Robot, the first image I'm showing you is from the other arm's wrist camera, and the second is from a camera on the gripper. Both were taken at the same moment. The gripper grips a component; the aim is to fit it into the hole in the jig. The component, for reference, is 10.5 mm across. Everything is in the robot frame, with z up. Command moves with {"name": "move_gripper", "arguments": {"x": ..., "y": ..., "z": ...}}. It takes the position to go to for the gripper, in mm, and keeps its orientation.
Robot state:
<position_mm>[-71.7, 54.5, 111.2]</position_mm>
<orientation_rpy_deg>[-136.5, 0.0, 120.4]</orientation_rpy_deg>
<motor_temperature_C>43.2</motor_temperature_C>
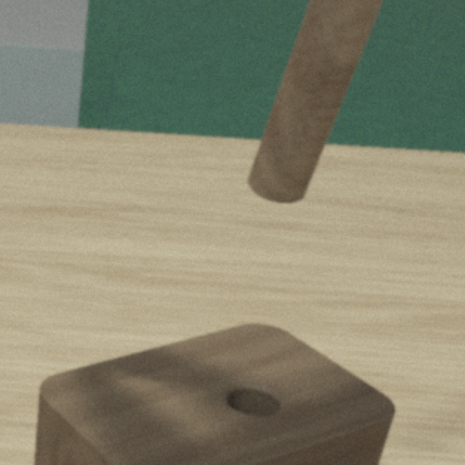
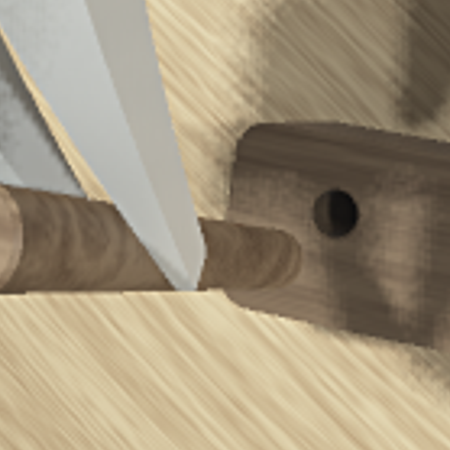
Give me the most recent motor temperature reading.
43.2 C

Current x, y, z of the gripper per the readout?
[-71.7, 54.5, 111.2]
